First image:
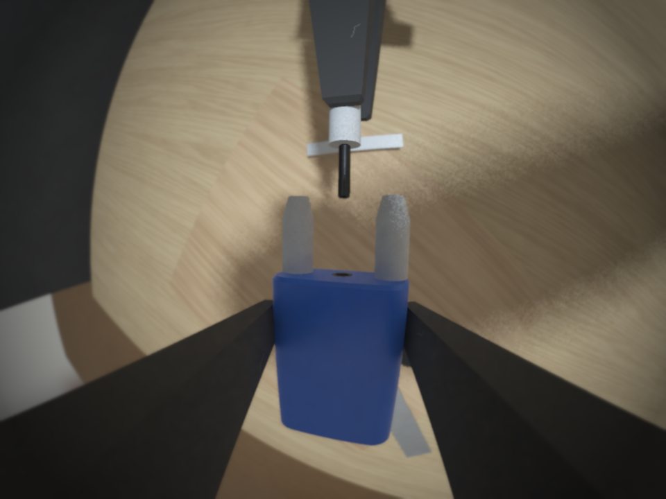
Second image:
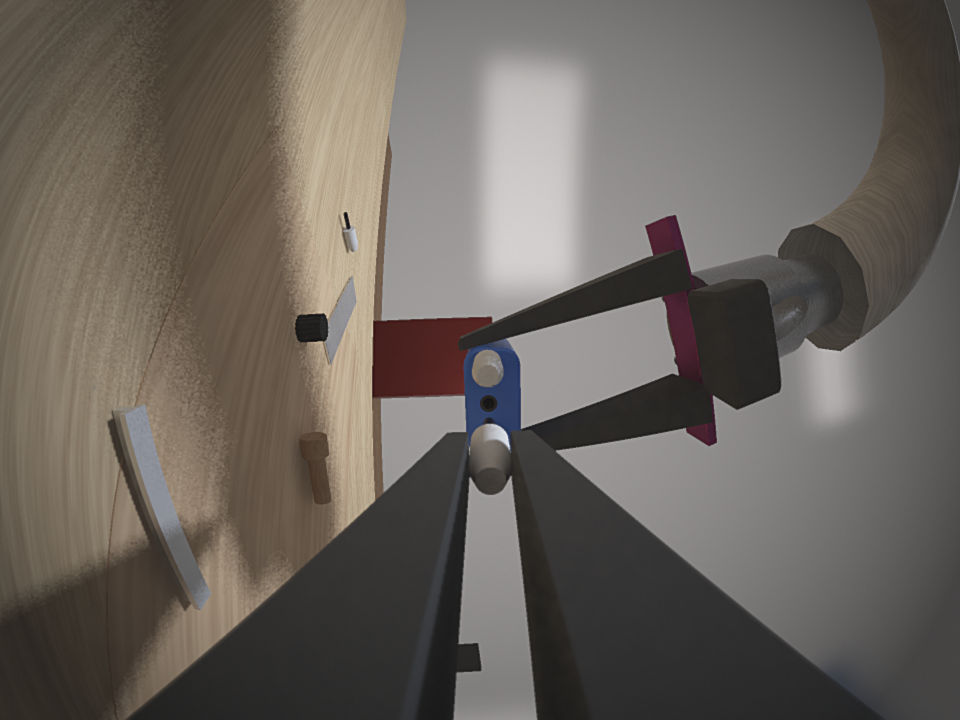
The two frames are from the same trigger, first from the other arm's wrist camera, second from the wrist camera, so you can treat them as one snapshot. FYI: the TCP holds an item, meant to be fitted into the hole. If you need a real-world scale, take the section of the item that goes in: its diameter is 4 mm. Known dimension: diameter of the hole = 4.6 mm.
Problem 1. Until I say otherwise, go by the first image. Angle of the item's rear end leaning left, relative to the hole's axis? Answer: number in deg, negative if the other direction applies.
0
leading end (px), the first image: [343, 198]
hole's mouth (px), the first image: [342, 274]
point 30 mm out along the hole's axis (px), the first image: [344, 182]
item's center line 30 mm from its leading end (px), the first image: [345, 112]
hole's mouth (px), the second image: [488, 403]
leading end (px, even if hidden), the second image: [489, 422]
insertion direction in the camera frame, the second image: [0.02, -0.14, 0.99]
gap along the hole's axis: 25 mm
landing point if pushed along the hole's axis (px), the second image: [488, 403]
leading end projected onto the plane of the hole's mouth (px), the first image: [342, 274]

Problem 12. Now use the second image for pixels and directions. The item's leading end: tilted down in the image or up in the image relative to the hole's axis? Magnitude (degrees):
0°
